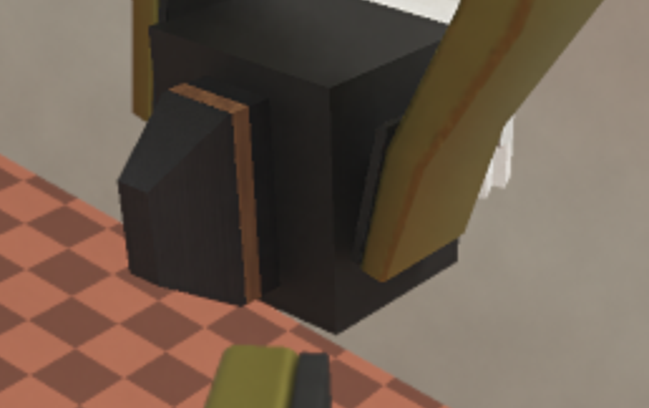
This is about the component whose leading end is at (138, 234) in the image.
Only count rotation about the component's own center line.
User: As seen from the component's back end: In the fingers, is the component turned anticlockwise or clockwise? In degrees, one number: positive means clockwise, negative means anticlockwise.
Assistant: 13.6
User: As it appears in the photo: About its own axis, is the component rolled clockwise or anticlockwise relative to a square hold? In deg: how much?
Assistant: Anticlockwise, 13.6 degrees
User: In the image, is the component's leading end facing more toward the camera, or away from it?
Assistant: Toward
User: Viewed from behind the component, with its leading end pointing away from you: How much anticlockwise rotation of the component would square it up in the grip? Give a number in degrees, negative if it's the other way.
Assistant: 13.6
